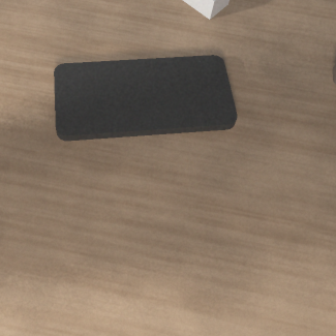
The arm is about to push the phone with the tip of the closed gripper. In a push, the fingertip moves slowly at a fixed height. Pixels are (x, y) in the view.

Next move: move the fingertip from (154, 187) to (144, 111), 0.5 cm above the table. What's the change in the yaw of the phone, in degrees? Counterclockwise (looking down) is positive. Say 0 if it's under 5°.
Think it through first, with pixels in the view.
In the view, it goes mostly up.
The center of mass is at (143, 95).
The push's line passes through the center of mass.
Pushing up, through the center of mass, slides it with almost no turn.
Answer: 0
